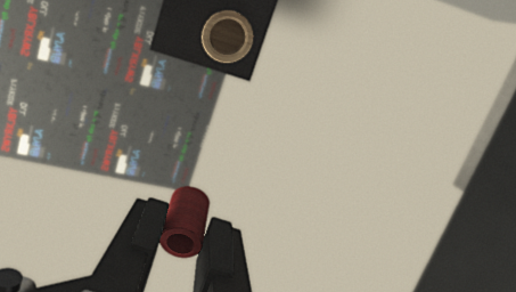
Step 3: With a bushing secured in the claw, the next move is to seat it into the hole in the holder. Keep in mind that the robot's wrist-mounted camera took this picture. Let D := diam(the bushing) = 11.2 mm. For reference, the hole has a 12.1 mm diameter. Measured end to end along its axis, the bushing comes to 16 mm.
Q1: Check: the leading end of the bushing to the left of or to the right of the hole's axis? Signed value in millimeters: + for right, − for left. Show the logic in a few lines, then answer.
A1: Leading end at (190, 201), hole at (227, 37)
Gap along the axis ≈ 35.6 mm
Pushed straight in, it lands at (197, 157)
Its miss has a component of 28.8 px left
Scale that way ≈ 2.85 px/mm
Offset = 28.8 / 2.85 = 10.1 mm
Answer: -10.1
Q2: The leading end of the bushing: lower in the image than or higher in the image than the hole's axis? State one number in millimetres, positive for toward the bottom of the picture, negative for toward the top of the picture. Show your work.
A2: Leading end at (190, 201), hole at (227, 37)
Gap along the axis ≈ 35.6 mm
Pushed straight in, it lands at (197, 157)
Its miss has a component of 120.6 px toward the bottom of the picture
Scale that way ≈ 2.79 px/mm
Offset = 120.6 / 2.79 = 43.2 mm
Answer: 43.2
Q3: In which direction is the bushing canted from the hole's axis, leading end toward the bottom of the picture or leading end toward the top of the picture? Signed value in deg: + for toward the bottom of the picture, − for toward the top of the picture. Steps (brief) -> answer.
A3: Leading end at (190, 201)
10 mm back along its center line: (184, 227)
If it were straight, that would be at (187, 218)
The difference has a component of 9.9 px toward the bottom of the picture
At about 3.46 px/mm, that's 9.9 / 3.46 = 2.9 mm
Its back end leans asin(2.9 / 10) = 17° that way, so its leading end points toward the top of the picture
Answer: -17
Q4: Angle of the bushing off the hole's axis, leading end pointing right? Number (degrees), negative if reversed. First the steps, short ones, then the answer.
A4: Leading end at (190, 201)
10 mm back along its center line: (184, 227)
If it were straight, that would be at (187, 218)
The difference has a component of 3.5 px left
At about 3.8 px/mm, that's 3.5 / 3.8 = 0.9 mm
Its back end leans asin(0.9 / 10) = 5° that way, so its leading end points right
Answer: 5
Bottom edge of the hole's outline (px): (227, 55)
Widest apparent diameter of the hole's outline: 36 px
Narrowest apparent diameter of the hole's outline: 35 px
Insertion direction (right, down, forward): [0.06, -0.24, 0.97]
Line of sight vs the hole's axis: 4 deg
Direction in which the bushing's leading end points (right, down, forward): [0.15, -0.51, 0.85]
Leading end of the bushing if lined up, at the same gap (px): (228, 48)
